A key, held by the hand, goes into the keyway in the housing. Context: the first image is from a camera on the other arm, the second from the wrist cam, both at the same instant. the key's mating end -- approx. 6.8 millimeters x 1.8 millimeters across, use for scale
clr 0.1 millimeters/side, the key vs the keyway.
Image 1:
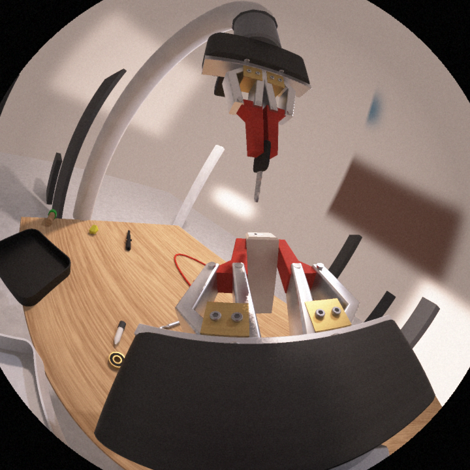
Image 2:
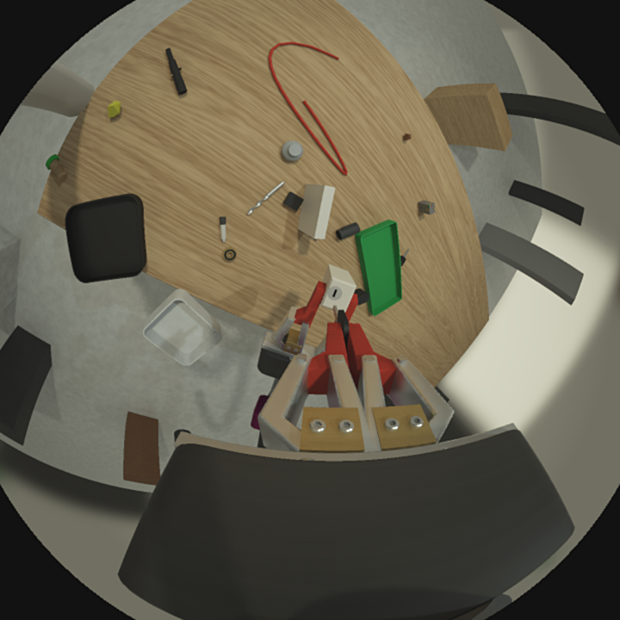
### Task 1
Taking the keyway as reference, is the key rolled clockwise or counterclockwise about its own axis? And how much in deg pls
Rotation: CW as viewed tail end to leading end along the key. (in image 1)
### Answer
Hard to tell from this view: somewhere between 1° counterclockwise and 31° counterclockwise. A closer look or another angle would help.

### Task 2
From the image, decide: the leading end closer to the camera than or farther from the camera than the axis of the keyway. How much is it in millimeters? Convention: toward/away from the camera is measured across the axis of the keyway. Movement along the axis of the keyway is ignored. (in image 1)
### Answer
Closer, 3.9 mm

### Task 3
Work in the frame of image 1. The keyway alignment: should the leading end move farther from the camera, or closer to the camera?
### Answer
Farther

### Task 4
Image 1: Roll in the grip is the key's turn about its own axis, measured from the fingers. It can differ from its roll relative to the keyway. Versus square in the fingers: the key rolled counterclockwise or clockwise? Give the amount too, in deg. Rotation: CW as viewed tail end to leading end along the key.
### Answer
Can't tell exactly from this view: somewhere between 9° clockwise and 22° counterclockwise. A closer look or another angle would help.

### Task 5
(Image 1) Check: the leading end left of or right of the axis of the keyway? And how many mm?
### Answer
Left, 0.3 mm

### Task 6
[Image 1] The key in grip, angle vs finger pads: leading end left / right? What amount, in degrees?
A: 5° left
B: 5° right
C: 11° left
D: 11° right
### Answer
A

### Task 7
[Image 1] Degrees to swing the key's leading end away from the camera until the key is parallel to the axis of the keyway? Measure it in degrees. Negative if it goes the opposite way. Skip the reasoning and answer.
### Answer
-2

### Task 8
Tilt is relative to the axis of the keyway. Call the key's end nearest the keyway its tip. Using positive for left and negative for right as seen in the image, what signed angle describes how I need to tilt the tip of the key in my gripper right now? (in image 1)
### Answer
-6°
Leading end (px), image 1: [256, 202]
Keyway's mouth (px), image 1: [255, 234]
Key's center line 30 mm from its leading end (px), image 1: [260, 164]
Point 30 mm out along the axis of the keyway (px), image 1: [256, 196]
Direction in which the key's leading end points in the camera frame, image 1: [-0.12, 0.98, 0.18]
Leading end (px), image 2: [334, 307]
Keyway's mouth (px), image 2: [334, 293]
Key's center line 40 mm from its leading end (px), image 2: [342, 335]
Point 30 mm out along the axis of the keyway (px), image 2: [337, 305]
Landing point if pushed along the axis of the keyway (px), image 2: [332, 297]
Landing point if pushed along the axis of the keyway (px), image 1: [255, 234]
